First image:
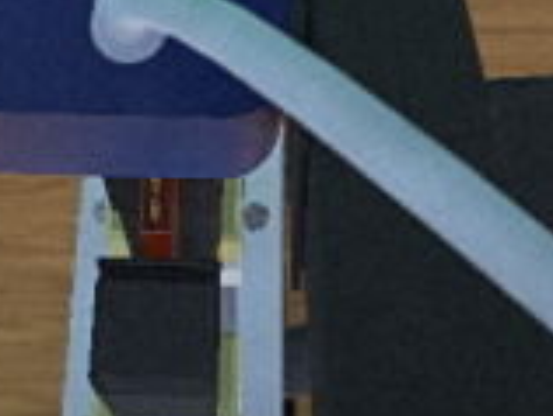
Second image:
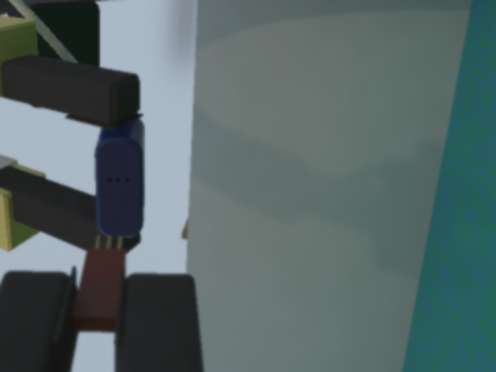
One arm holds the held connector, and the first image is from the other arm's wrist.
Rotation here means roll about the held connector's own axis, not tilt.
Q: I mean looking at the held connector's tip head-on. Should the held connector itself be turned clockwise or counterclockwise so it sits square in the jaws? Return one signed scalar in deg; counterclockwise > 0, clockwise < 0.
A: 0
